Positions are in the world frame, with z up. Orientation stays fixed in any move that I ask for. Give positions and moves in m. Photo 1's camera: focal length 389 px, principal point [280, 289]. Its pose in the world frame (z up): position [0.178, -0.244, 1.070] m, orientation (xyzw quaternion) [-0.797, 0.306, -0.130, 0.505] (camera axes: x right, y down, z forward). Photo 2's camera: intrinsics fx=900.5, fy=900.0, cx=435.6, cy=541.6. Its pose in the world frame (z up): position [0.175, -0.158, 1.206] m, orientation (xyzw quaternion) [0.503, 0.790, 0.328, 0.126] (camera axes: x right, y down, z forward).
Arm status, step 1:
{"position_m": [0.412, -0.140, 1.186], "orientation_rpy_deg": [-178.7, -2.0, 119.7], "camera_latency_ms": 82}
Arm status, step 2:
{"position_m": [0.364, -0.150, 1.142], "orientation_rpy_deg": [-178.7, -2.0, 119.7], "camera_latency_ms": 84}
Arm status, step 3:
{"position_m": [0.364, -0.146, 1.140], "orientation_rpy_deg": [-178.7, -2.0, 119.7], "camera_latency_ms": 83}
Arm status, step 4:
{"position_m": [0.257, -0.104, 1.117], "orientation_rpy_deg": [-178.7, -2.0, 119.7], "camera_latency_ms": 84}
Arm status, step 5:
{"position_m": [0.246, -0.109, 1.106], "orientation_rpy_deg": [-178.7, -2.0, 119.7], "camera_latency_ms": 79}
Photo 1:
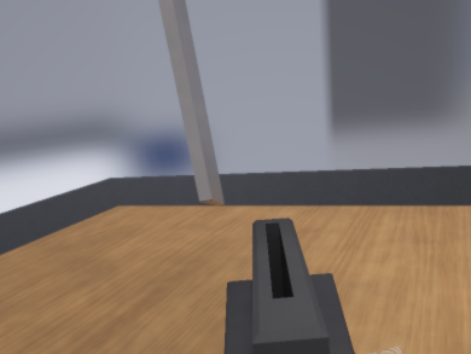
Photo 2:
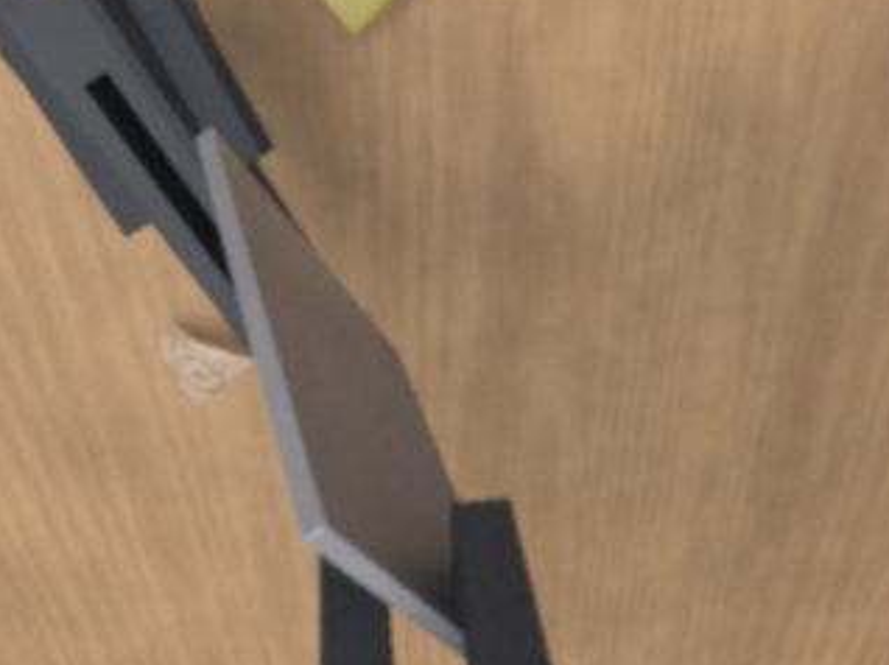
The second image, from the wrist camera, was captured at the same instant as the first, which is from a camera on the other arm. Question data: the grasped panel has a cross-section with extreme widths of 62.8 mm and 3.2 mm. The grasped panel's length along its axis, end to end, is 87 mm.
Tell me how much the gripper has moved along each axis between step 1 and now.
[-0.166, 0.031, -0.080]

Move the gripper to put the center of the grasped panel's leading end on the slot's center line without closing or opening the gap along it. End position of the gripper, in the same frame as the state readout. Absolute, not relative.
[0.256, -0.128, 1.105]
